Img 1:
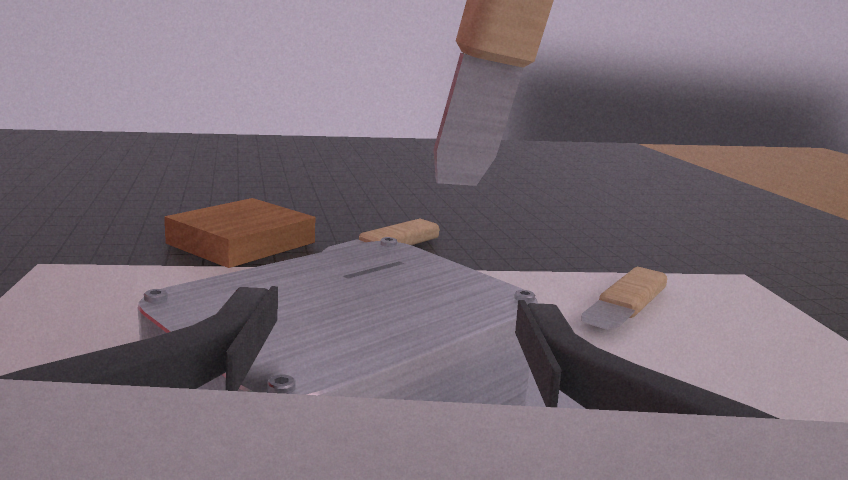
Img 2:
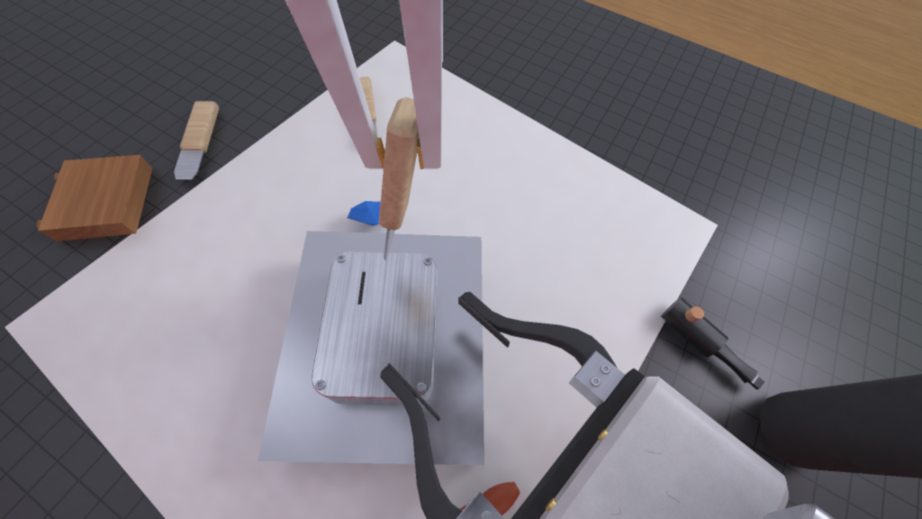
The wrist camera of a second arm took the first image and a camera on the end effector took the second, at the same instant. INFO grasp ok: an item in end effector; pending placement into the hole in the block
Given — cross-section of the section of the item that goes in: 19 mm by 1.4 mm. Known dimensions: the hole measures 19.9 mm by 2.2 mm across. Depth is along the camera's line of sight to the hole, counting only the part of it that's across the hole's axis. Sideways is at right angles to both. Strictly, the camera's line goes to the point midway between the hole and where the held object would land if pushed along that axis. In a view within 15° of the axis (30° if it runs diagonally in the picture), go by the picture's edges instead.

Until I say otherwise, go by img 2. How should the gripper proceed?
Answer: Tilt the item's rear end 11 degrees to the left and 2 degrees toward the viewer, pivoting on its bottom. Twist it 9 degrees anticlockwise, as seen from its rear end. Move the item 0.0198 m to the left and 0.0034 m toward the viewer. Then slide it straight in.
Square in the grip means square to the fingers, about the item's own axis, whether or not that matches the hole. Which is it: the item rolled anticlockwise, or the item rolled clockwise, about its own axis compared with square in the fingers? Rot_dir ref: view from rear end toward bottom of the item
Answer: clockwise
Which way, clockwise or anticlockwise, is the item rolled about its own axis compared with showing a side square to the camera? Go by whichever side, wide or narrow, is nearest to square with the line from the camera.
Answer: clockwise
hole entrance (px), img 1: (374, 269)
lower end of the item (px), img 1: (456, 184)
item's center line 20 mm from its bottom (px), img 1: (479, 105)
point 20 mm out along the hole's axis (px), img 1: (377, 196)
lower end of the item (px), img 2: (388, 251)
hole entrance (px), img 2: (361, 287)
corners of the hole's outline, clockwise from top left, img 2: (361, 271), (365, 271), (361, 304), (357, 304)
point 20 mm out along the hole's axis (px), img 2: (355, 273)
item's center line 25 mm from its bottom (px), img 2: (392, 222)
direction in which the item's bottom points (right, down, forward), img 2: [-0.21, 0.54, 0.82]
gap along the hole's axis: 0.0256 m
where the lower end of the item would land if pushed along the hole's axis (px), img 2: (393, 271)
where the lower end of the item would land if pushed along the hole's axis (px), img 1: (448, 280)
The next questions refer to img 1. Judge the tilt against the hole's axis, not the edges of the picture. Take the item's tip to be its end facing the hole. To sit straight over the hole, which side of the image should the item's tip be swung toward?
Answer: Right
